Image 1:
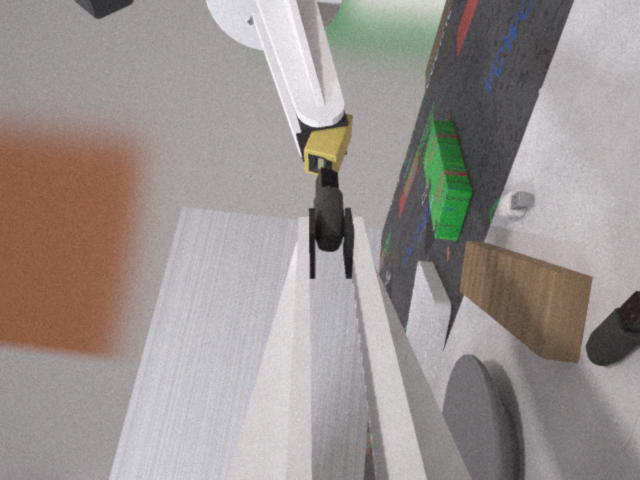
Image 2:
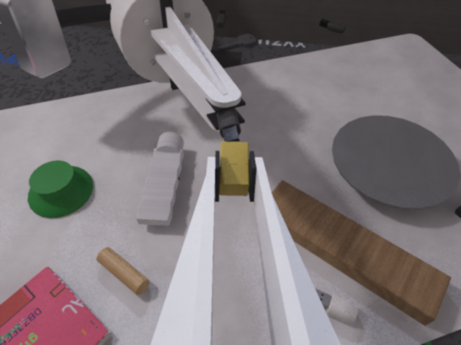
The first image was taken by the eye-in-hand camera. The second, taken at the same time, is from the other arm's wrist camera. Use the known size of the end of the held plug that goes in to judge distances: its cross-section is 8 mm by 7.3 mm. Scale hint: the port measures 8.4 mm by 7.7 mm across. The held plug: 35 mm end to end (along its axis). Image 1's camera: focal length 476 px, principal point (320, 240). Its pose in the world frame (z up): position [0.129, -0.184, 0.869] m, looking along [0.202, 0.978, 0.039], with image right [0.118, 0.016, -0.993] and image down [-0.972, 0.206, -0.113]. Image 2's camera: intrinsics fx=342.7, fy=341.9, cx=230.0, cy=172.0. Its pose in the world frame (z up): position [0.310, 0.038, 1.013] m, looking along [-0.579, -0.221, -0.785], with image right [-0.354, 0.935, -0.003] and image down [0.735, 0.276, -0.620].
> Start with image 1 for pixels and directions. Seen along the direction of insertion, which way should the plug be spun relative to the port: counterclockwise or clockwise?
It should be spun counterclockwise.
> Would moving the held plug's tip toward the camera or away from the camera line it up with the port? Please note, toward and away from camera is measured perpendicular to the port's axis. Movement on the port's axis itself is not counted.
Away
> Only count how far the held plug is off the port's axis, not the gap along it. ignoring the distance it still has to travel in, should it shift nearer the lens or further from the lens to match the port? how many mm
further from the lens, 1.4 mm
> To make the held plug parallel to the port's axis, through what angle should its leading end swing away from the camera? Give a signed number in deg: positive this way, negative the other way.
-12
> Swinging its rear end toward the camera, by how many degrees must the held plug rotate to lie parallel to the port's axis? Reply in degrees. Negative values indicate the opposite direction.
-12
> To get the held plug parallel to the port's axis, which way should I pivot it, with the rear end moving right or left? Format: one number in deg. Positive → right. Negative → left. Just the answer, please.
-16
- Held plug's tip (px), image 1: (327, 175)
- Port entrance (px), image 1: (320, 165)
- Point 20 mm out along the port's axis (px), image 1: (304, 203)
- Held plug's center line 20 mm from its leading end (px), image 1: (328, 213)
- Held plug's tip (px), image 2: (233, 145)
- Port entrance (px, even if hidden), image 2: (234, 148)
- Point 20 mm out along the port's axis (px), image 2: (234, 117)
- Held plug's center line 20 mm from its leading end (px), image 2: (228, 123)
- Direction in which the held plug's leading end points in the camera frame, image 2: [0.13, 0.69, -0.71]
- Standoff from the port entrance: 4.7 mm
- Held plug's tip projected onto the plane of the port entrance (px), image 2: (233, 152)
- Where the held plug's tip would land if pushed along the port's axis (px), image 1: (330, 166)
